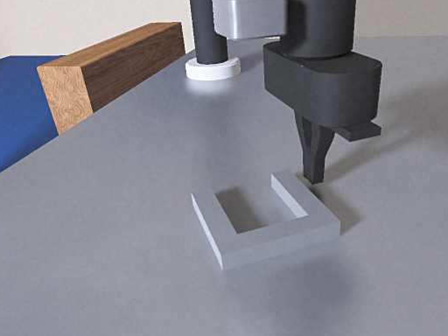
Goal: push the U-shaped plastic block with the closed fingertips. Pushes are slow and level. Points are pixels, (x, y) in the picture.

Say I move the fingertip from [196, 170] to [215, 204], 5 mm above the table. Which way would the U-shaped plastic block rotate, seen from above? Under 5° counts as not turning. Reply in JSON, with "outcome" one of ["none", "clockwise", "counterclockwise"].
{"outcome": "counterclockwise"}
